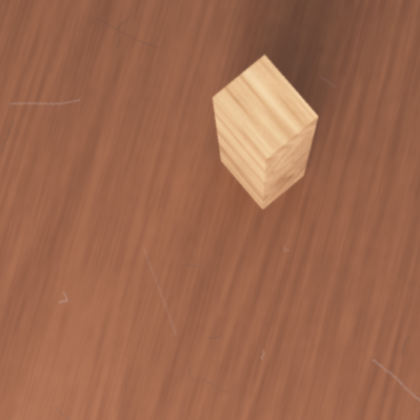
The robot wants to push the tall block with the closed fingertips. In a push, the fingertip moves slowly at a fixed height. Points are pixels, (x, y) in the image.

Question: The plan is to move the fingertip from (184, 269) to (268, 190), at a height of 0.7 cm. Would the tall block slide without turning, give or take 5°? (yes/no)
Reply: no
